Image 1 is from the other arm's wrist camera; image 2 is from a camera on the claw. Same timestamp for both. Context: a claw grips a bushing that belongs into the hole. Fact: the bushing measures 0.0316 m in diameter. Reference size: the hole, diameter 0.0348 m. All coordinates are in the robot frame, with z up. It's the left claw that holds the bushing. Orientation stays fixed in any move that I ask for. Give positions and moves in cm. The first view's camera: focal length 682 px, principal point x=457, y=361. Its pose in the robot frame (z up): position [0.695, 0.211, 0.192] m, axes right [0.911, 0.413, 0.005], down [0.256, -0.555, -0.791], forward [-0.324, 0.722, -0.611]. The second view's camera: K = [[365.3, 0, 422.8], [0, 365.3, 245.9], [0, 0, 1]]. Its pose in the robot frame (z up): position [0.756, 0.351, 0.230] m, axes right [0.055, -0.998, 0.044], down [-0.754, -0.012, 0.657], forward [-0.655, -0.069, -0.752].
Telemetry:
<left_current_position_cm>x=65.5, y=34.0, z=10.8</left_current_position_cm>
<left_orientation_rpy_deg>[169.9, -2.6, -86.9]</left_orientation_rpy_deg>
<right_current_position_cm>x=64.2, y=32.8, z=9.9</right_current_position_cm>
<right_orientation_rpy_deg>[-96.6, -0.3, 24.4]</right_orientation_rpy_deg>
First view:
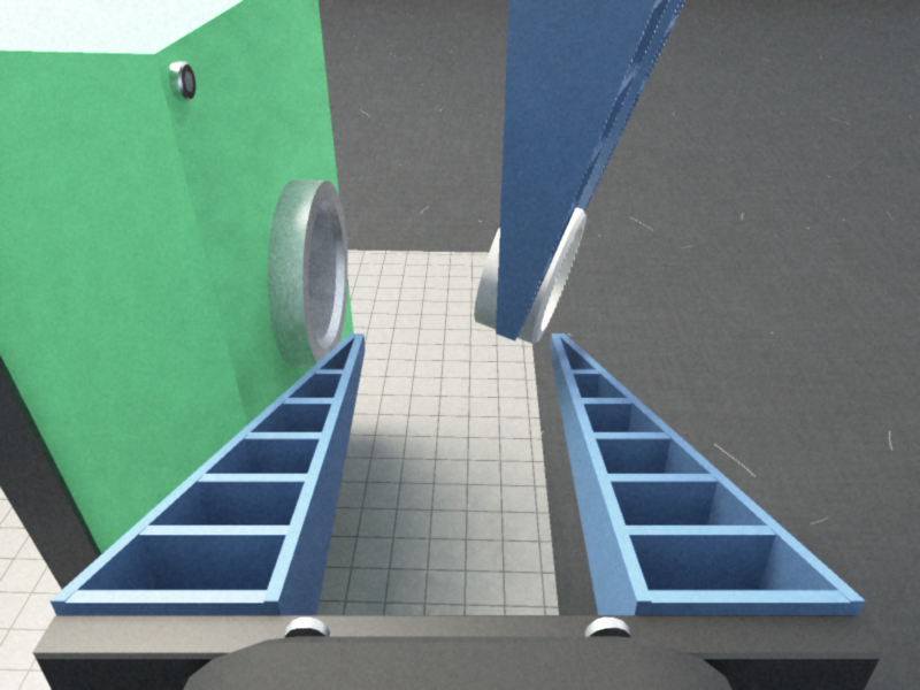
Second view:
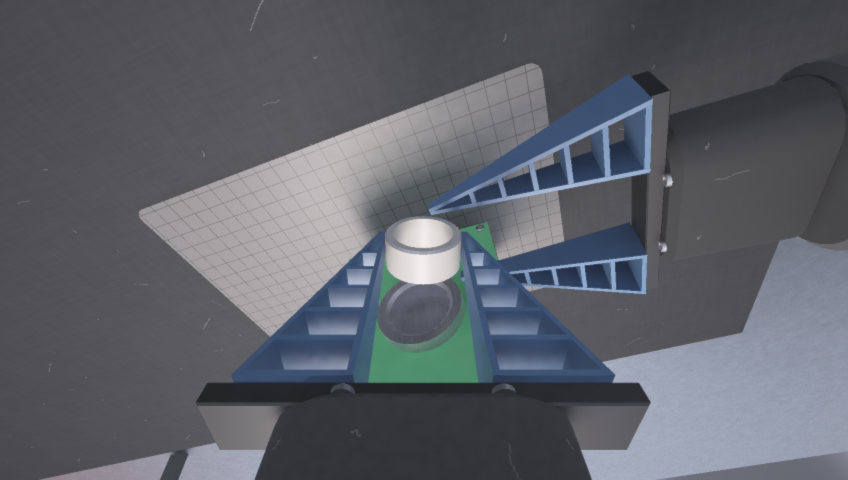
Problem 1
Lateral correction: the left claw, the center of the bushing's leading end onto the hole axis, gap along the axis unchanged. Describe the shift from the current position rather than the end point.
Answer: x=-0.6, y=1.5, z=-1.6
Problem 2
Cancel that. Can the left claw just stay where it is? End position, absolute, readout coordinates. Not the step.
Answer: x=65.5, y=34.0, z=10.8
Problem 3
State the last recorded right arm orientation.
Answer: [-96.6, -0.3, 24.4]
